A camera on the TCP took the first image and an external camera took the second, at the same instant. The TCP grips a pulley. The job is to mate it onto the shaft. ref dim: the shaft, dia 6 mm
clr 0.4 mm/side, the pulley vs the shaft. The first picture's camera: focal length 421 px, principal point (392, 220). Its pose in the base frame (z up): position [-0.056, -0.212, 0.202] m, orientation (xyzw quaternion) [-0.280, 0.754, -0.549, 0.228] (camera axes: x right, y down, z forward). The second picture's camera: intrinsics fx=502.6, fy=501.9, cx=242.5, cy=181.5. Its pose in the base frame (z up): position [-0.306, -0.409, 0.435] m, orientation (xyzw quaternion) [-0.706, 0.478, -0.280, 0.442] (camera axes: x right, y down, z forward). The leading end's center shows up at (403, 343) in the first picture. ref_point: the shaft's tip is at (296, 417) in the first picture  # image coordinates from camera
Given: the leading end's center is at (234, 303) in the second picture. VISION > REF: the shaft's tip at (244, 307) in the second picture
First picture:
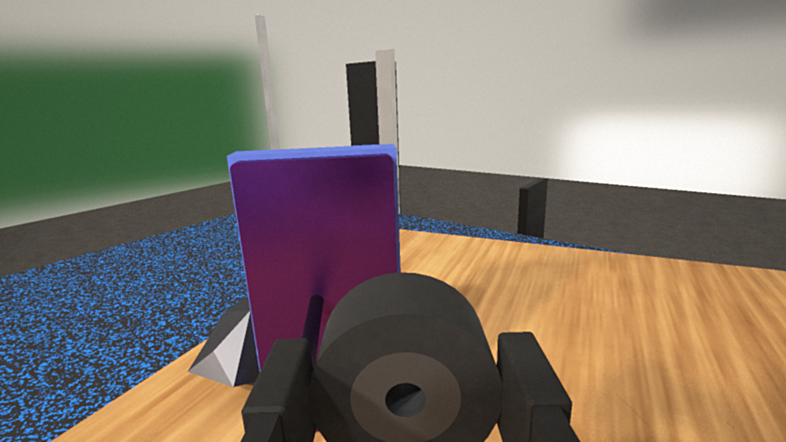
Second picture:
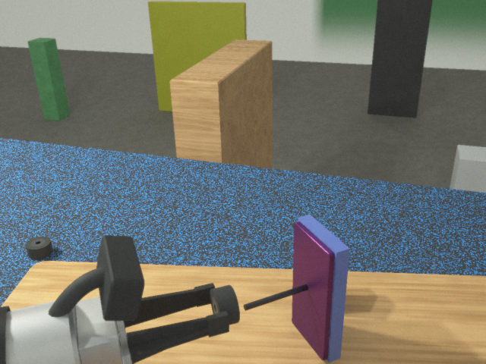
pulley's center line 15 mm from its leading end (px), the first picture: (405, 393)
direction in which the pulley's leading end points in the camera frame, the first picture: [0.00, -0.29, 0.96]
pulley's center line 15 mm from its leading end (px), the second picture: (217, 307)
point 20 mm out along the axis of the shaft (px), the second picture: (224, 314)
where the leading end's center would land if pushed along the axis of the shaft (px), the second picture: (257, 295)
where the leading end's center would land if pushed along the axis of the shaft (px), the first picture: (393, 294)
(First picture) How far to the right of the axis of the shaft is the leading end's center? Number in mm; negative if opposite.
24.2
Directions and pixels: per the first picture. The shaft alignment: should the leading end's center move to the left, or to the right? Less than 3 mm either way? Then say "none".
left
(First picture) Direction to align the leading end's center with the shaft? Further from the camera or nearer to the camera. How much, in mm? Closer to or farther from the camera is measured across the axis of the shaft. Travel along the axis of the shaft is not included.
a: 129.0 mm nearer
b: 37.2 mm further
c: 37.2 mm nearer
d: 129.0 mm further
b
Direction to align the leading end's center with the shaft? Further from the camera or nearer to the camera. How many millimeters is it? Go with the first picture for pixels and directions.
further, 37.2 mm
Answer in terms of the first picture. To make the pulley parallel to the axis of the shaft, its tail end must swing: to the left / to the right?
right
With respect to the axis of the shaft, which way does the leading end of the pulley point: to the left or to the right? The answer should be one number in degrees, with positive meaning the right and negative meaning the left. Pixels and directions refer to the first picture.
6
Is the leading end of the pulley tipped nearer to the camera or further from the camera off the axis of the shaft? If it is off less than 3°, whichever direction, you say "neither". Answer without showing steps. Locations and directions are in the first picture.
neither
